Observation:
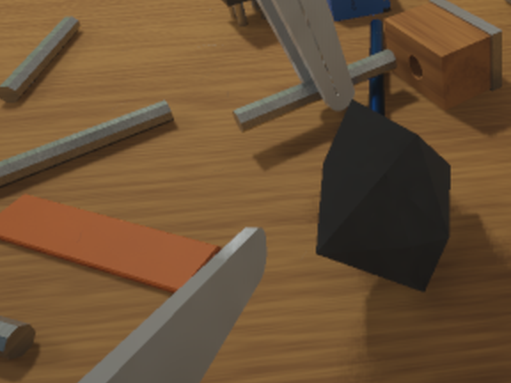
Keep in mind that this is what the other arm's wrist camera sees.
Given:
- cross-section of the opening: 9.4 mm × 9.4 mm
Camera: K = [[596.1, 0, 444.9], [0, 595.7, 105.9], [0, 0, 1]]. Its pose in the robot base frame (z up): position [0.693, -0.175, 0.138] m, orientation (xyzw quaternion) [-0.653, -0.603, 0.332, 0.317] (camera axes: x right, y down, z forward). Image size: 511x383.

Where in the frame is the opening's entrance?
(414, 67)
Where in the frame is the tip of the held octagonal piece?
(391, 59)
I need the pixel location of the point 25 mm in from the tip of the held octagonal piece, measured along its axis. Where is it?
(337, 81)
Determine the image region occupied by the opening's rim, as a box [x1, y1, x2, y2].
[408, 56, 421, 78]
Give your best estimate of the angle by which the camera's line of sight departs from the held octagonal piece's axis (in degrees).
65.3
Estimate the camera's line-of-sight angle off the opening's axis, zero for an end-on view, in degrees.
63.5
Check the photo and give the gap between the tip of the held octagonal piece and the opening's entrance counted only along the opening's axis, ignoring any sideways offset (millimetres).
4.2
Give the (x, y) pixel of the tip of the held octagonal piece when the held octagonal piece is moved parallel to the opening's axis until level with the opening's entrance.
(400, 55)
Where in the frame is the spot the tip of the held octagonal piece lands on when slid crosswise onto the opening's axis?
(406, 71)
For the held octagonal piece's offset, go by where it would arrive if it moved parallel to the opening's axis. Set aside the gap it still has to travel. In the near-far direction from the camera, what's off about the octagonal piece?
It's too far from the camera.
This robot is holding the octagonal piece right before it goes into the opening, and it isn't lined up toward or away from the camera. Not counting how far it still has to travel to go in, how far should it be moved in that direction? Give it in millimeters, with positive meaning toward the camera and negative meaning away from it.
+8.5 mm
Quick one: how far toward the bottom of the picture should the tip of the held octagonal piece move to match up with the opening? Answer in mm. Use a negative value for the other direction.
6.7
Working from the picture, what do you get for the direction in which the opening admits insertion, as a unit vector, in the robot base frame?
[-0.56, 0.83, 0.00]
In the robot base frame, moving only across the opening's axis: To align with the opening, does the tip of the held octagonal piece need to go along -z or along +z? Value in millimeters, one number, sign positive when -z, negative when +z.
0.7
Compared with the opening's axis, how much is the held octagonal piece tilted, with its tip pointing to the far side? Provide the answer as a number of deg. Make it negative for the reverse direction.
0.0
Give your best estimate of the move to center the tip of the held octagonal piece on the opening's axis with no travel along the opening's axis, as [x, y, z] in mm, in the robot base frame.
[9.0, 6.0, -0.7]
